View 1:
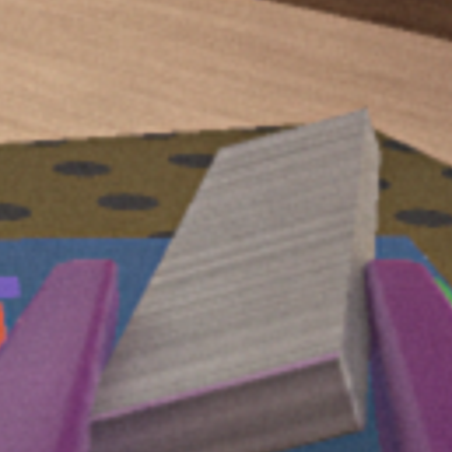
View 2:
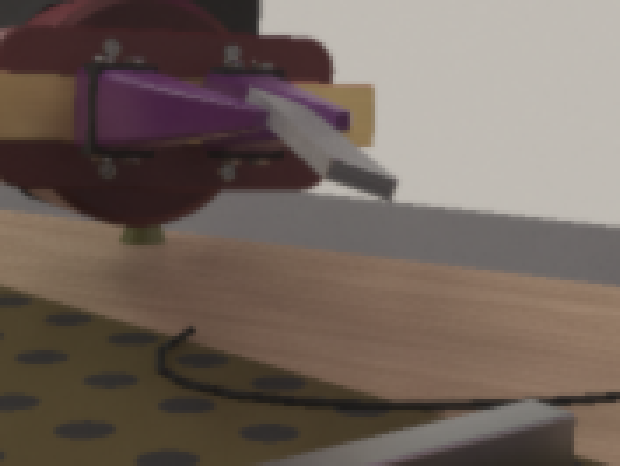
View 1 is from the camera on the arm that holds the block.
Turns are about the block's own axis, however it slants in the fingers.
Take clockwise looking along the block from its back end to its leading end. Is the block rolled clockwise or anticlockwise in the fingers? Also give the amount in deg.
anticlockwise, 17°

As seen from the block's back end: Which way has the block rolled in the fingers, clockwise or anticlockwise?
anticlockwise

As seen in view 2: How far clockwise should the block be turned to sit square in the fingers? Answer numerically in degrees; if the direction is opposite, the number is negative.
-17
